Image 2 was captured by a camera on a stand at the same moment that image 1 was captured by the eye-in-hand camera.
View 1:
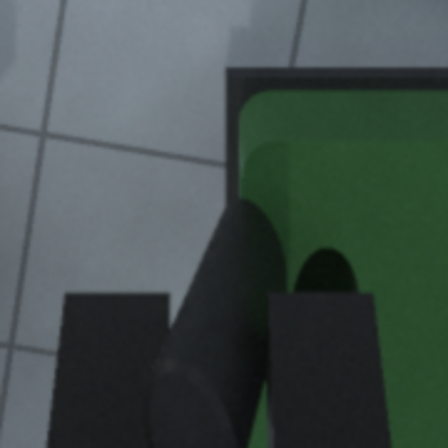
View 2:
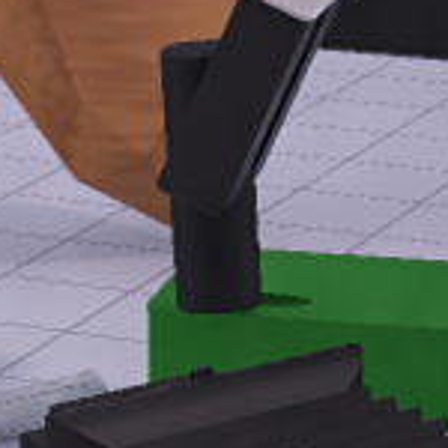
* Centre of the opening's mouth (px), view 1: (325, 310)
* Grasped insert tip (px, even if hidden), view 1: (253, 257)
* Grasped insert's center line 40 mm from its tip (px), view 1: (198, 419)
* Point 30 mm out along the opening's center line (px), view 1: (350, 440)
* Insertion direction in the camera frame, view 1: [0.00, -0.24, 0.97]
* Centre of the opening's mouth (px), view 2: (268, 299)
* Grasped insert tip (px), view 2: (219, 307)
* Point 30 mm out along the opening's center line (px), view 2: (268, 121)
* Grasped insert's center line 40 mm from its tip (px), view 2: (205, 74)
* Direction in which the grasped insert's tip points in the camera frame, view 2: [0.05, 0.89, 0.46]
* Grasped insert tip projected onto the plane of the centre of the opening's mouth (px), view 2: (219, 310)
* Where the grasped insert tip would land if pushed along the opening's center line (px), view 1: (253, 255)
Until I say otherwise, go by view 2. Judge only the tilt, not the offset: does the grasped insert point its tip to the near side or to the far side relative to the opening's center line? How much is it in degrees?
Far side, 7°
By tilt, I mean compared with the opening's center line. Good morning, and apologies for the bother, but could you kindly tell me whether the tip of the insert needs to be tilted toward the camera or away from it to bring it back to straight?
Toward
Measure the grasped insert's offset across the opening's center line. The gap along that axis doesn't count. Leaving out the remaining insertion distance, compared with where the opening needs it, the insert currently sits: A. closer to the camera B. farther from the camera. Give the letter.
A
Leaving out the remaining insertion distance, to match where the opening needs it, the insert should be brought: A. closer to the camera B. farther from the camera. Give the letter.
B
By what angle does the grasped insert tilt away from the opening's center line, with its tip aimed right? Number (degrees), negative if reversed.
+3
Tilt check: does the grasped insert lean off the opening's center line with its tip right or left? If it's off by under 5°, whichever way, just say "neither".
neither
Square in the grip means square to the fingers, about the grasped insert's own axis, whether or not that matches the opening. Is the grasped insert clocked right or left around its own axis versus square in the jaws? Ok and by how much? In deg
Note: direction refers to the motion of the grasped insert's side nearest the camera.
Right, 14°
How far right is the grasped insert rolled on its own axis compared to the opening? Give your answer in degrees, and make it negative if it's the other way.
+14
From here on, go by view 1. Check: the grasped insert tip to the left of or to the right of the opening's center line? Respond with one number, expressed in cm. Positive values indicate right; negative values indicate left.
-0.7
